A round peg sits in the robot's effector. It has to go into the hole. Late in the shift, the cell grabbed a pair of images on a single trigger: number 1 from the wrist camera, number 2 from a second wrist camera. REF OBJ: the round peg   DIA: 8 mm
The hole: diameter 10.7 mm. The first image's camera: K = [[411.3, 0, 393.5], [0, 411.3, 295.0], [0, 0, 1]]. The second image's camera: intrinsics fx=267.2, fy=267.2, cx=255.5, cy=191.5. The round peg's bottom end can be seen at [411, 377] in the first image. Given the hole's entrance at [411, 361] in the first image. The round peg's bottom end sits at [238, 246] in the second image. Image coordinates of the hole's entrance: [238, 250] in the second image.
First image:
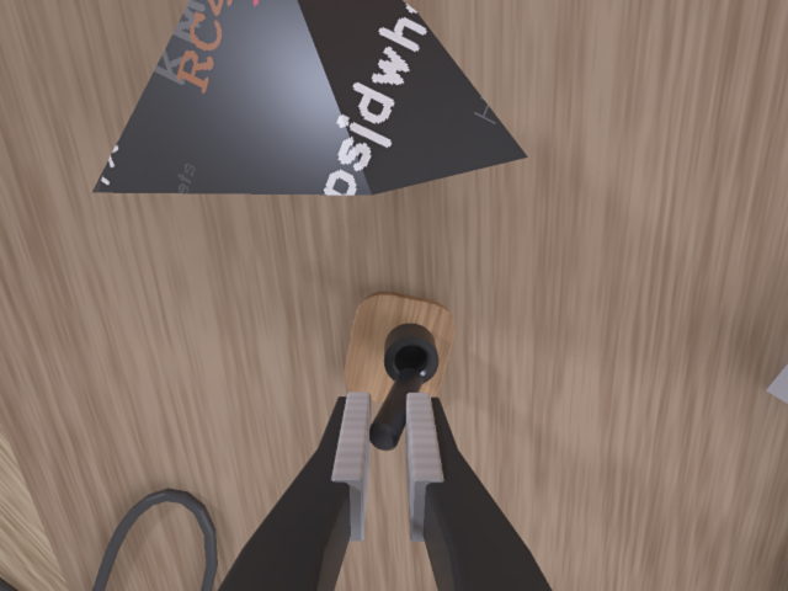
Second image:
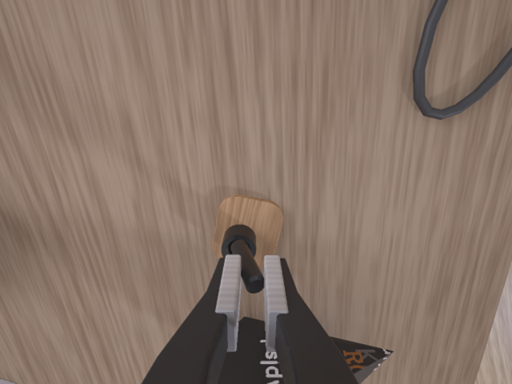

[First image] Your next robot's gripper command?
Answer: Tilt the round peg's tail end 16 deg to the right, pivoting on its leading end. Shift the round peg 4.1 mm toward the viewer. Then guide it straight in.
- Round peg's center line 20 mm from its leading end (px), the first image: [393, 414]
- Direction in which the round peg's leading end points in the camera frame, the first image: [0.27, -0.31, 0.91]
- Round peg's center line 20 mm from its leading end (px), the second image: [249, 269]
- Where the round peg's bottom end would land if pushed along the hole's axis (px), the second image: [238, 243]
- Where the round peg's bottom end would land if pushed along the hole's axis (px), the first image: [410, 373]

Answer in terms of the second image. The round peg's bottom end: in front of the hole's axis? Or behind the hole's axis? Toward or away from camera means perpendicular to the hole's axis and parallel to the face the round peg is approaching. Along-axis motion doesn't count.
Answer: In front
